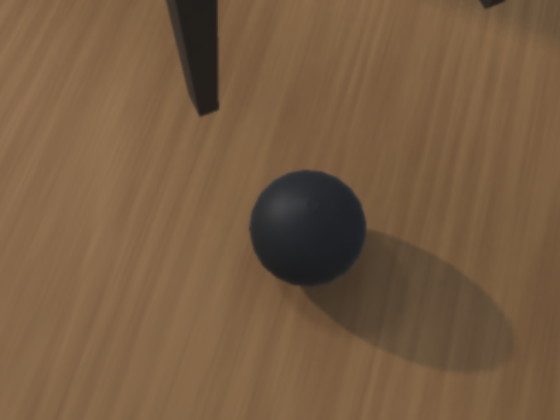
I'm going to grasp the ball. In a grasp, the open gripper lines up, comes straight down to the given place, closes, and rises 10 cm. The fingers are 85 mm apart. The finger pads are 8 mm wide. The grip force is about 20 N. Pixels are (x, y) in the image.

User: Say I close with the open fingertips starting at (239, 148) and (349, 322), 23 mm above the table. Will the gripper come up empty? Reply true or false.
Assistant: false
